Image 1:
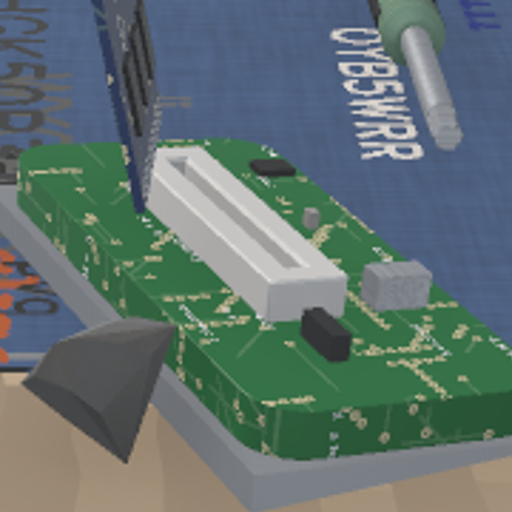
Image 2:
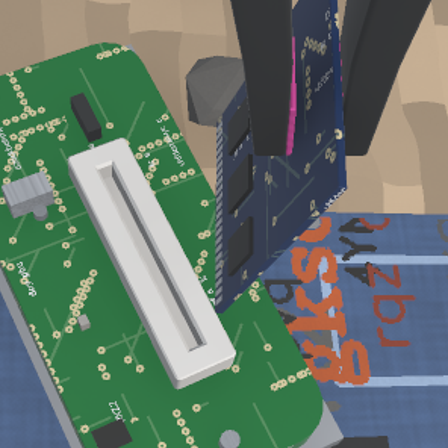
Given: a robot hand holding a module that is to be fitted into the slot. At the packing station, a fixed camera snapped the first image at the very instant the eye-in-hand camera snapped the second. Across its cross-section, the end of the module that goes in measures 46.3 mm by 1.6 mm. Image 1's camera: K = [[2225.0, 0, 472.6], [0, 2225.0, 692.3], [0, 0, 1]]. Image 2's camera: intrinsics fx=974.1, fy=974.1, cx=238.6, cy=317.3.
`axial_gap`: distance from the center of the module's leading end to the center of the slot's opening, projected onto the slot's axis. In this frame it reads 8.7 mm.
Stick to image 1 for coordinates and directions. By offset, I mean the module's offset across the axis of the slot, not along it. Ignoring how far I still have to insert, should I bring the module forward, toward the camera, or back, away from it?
I should bring it back.
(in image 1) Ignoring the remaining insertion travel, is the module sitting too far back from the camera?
No.
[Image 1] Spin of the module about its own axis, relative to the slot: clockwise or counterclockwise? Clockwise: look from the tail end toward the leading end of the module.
clockwise
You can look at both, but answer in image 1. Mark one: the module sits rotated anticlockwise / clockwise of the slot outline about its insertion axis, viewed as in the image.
clockwise
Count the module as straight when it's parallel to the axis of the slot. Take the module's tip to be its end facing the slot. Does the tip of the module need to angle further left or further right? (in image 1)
Further left
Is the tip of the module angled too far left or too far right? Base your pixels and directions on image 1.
Too far right
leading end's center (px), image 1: (149, 161)
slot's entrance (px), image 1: (234, 209)
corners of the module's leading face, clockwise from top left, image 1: (153, 115), (162, 114), (145, 211), (135, 213)
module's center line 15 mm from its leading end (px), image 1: (132, 72)
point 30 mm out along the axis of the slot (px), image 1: (252, 35)
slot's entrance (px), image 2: (149, 252)
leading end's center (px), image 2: (218, 214)
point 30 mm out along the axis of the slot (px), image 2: (153, 186)
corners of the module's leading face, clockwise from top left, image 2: (216, 124), (222, 126), (222, 312), (214, 311)
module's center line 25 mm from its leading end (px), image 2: (264, 158)
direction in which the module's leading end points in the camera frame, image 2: [-0.37, 0.35, 0.86]
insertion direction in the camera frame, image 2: [-0.11, 0.36, 0.93]
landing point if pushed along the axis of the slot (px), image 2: (215, 232)
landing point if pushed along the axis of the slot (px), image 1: (145, 211)
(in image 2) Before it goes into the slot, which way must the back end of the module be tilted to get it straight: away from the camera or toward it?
The back end must be tilted 2° toward the camera.
